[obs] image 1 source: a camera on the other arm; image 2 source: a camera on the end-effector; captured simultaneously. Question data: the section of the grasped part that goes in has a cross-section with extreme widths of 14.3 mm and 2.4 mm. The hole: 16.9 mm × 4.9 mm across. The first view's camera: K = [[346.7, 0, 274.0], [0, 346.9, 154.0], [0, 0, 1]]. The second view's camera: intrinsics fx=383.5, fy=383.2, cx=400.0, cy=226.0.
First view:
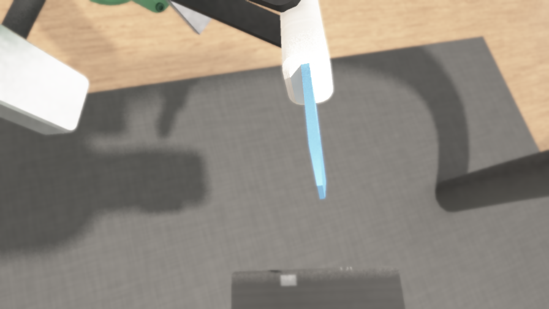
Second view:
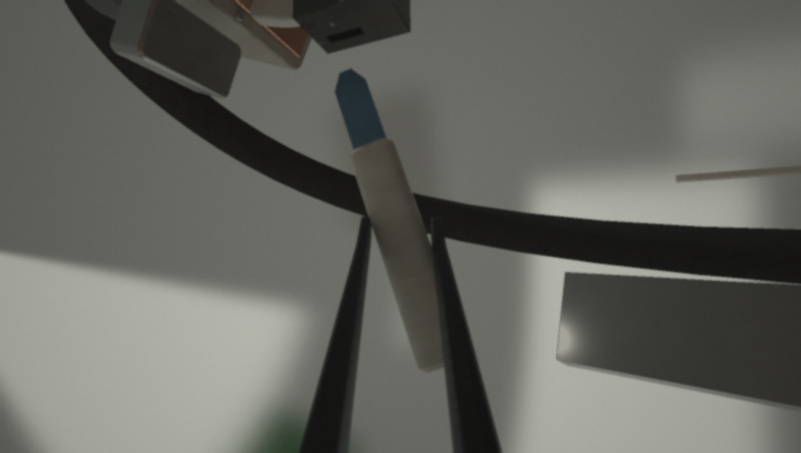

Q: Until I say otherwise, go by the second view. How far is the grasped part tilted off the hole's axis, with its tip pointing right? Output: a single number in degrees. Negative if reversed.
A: -16.4

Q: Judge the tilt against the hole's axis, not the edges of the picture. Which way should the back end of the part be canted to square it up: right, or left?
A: It should be canted left.

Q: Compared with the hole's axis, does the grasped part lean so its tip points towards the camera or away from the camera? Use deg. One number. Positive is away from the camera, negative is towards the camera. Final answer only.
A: 8.1

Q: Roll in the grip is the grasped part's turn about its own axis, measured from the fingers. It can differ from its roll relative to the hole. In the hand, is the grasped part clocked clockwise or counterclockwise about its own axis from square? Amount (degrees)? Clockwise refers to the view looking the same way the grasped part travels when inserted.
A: counterclockwise, 11.3 deg

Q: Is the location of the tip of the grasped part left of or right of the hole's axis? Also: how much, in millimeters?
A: right, 0.1 mm

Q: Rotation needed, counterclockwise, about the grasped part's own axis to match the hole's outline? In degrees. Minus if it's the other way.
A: 10.7

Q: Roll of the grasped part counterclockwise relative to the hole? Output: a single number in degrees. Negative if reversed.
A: -10.7
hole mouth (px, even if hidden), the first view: (327, 273)
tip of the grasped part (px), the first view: (321, 192)
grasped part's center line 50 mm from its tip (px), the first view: (305, 60)
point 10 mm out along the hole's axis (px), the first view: (323, 223)
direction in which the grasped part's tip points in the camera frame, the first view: [0.01, 0.76, -0.65]
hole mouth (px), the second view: (345, 35)
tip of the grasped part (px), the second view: (345, 71)
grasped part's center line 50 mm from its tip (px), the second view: (380, 174)
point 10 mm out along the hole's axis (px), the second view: (345, 56)
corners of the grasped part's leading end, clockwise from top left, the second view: (339, 72), (350, 68), (351, 69), (340, 74)
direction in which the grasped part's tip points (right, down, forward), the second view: [-0.31, -0.92, 0.23]
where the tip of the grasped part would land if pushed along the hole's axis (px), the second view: (345, 35)
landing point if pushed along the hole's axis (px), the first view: (328, 273)

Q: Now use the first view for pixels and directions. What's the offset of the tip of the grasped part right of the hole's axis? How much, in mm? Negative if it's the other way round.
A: 0.2

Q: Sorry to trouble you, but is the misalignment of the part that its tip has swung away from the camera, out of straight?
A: No

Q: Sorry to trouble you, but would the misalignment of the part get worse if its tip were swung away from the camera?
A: No
